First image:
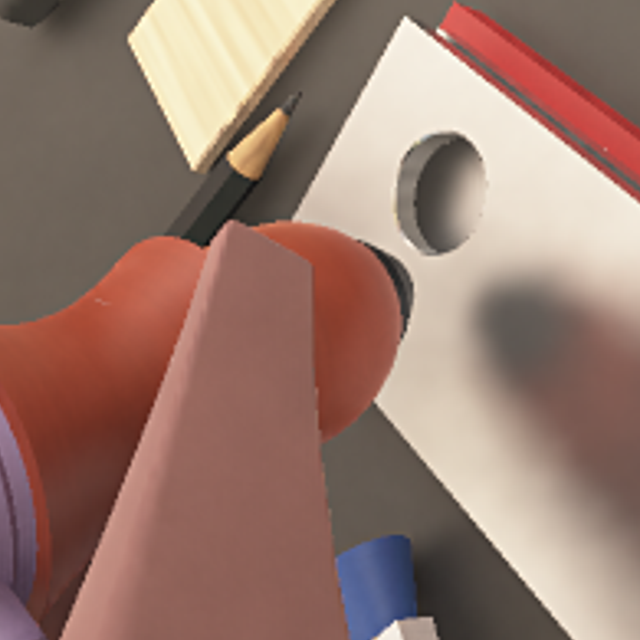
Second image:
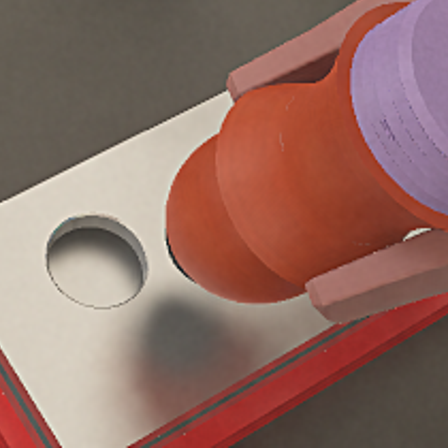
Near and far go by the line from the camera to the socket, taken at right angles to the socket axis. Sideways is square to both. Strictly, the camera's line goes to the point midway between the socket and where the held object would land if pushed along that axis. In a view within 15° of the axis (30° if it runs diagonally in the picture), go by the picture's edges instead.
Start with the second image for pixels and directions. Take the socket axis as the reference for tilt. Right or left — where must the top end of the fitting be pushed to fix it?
It must be pushed to the left.
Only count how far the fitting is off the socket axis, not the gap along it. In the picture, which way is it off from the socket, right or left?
right
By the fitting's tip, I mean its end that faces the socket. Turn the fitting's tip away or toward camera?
toward
